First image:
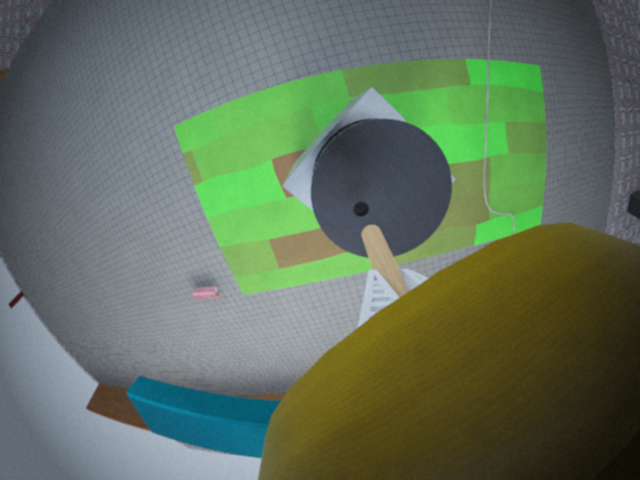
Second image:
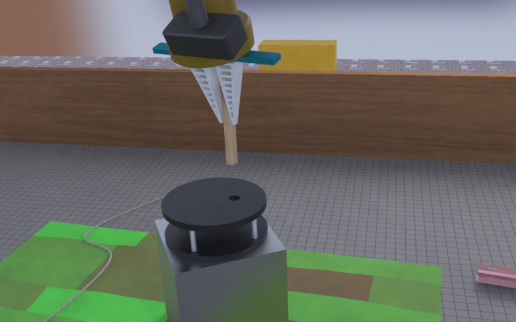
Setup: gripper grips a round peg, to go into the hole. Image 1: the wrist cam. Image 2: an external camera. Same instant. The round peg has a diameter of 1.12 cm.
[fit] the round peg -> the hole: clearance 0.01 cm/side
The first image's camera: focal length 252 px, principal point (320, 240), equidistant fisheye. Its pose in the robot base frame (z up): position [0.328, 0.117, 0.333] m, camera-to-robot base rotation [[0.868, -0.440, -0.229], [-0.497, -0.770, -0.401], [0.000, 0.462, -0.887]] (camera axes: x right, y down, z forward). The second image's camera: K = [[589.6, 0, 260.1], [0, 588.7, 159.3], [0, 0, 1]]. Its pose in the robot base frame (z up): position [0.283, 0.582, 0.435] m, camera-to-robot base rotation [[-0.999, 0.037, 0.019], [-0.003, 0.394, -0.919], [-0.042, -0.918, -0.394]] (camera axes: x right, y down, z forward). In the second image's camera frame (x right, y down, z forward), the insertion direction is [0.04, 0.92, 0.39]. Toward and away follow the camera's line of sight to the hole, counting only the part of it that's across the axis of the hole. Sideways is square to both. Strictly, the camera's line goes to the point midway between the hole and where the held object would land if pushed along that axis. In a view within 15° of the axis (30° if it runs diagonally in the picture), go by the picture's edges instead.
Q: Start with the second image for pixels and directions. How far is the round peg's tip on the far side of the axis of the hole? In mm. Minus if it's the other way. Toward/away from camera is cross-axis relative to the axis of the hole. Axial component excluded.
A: 0.1
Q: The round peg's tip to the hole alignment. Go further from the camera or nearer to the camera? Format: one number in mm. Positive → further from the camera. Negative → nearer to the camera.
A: -0.1
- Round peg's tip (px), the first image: (371, 233)
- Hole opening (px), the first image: (361, 209)
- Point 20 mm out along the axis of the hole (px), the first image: (365, 220)
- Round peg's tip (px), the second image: (232, 162)
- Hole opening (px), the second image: (234, 198)
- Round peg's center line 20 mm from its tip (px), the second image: (230, 143)
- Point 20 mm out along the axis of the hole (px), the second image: (233, 180)
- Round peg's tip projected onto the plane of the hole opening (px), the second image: (234, 198)
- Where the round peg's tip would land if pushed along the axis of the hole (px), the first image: (361, 209)
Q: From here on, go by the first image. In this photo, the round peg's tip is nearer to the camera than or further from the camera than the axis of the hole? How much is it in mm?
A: 0.1 mm further
